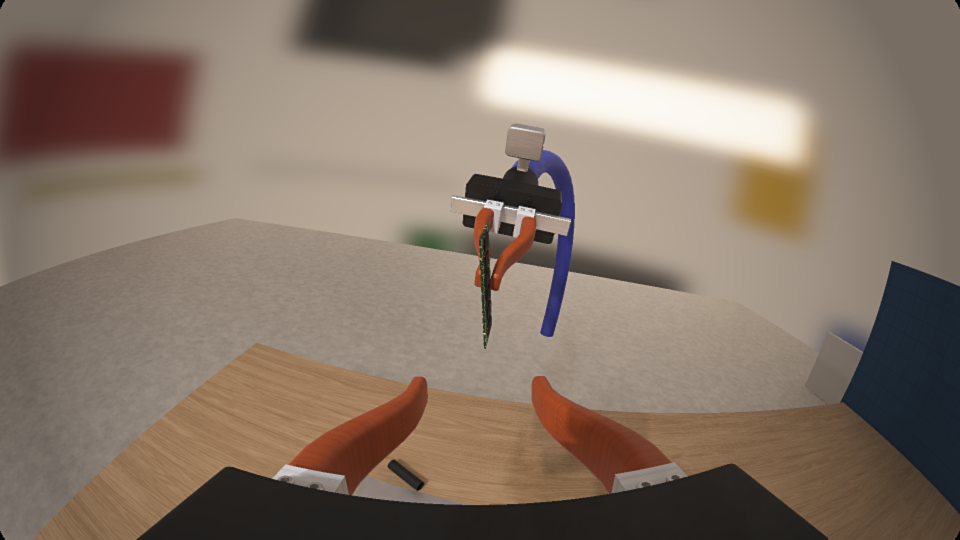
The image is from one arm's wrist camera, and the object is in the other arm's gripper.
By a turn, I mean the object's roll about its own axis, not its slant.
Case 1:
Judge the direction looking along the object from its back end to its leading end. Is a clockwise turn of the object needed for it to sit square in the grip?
No
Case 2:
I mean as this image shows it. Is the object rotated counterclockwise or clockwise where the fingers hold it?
Counterclockwise
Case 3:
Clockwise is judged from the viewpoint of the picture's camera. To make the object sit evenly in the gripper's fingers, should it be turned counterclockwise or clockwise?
Clockwise
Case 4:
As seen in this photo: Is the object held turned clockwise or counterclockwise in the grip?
Counterclockwise
